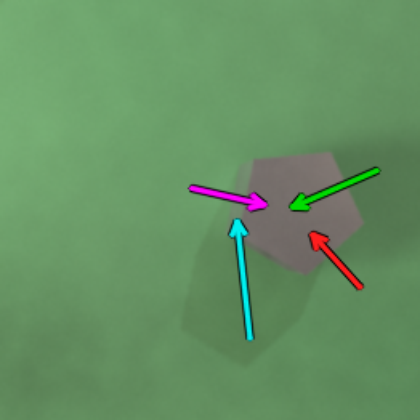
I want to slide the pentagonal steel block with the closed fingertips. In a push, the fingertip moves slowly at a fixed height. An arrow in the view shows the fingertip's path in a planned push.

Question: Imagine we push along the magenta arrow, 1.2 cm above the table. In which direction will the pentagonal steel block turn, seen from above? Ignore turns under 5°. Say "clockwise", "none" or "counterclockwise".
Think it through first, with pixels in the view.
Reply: The push goes from (191, 188) to (263, 204).
In the view, it goes mostly right.
The center of mass is at (288, 209).
The push's line passes through the center of mass.
Pushing right, through the center of mass, slides it with almost no turn.
Answer: none
